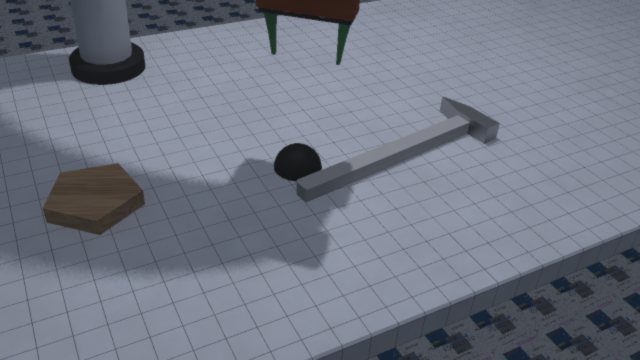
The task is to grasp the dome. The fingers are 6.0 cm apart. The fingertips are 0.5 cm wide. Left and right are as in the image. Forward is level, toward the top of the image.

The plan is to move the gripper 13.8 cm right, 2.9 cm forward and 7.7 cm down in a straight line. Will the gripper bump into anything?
No.
